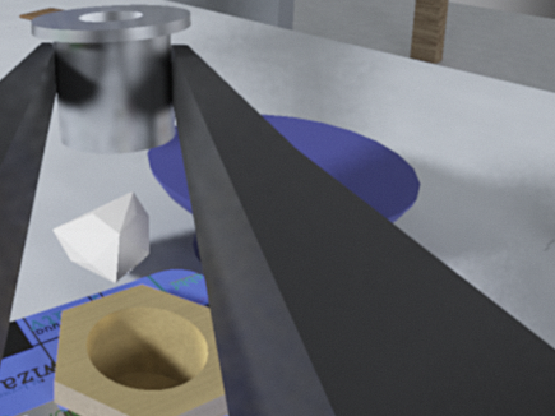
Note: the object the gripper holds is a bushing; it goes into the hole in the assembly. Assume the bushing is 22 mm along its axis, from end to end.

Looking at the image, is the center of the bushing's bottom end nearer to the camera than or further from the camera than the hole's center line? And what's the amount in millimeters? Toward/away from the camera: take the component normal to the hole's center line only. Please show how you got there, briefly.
Bottom at (117, 133), hole at (146, 345)
Gap along the axis ≈ 35.0 mm
Pushed straight in, it lands at (114, 305)
Its miss has a component of 38.7 px further from the camera
Scale that way ≈ 3.55 px/mm
Offset = 38.7 / 3.55 = 10.9 mm
Final answer: 10.9 mm further
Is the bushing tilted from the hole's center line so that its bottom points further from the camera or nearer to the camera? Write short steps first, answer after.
If it were straight, the bushing would be seen about 68° from end-on
It's seen about 72° from end-on
Its tail end leans 72 - 68 = 4° further from the camera, so its bottom points nearer to the camera
Final answer: Nearer
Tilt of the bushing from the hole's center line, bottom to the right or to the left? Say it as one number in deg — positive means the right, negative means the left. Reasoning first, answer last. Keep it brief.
Bottom at (117, 133)
20 mm back along its center line: (110, 25)
If it were straight, that would be at (118, 27)
The difference has a component of 7.9 px to the left
At about 5.62 px/mm, that's 7.9 / 5.62 = 1.4 mm
Its tail end leans asin(1.4 / 20) = 4° that way, so its bottom points to the right
Final answer: 4
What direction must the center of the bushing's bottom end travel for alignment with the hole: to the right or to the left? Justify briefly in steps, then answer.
Bottom at (117, 133), hole at (146, 345)
Gap along the axis ≈ 35.0 mm
Pushed straight in, it lands at (114, 305)
Its miss has a component of 32.4 px to the left
Scale that way ≈ 5.43 px/mm
Offset = 32.4 / 5.43 = 6.0 mm
Final answer: Right
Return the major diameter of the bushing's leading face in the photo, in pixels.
116
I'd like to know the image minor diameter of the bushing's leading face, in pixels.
37
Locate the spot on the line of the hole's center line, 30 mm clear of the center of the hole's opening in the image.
(150, 188)
